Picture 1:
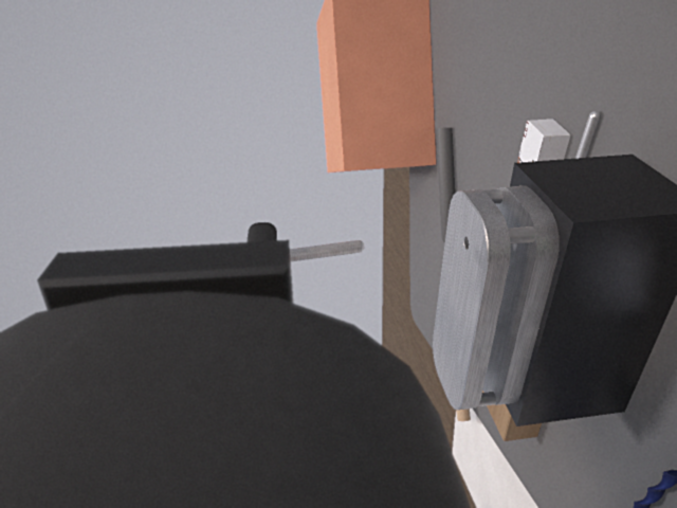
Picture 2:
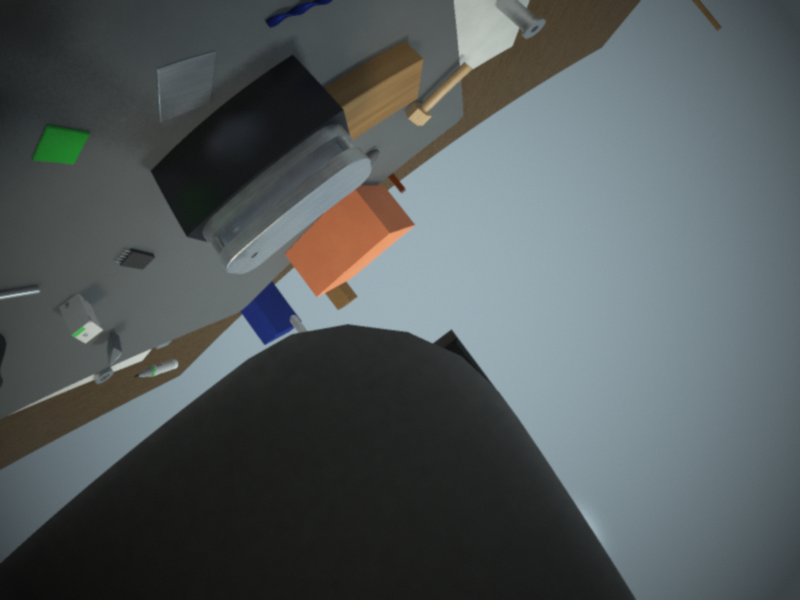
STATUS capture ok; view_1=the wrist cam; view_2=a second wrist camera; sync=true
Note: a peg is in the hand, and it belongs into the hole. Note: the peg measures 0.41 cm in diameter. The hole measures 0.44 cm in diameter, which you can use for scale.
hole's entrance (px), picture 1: (466, 243)
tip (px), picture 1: (364, 245)
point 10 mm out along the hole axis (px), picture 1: (437, 245)
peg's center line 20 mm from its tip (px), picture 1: (303, 253)
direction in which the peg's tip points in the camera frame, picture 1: [0.97, -0.13, 0.21]
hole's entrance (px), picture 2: (255, 255)
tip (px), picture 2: (291, 315)
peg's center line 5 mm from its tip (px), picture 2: (297, 324)
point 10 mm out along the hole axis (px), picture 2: (266, 271)
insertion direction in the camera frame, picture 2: [-0.61, -0.79, -0.04]
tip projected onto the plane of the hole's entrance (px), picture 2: (250, 258)
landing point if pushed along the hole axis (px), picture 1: (467, 236)
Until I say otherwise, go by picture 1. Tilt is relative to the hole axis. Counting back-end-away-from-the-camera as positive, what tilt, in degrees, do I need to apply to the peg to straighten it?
5.1 degrees
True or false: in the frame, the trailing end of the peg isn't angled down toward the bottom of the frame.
False
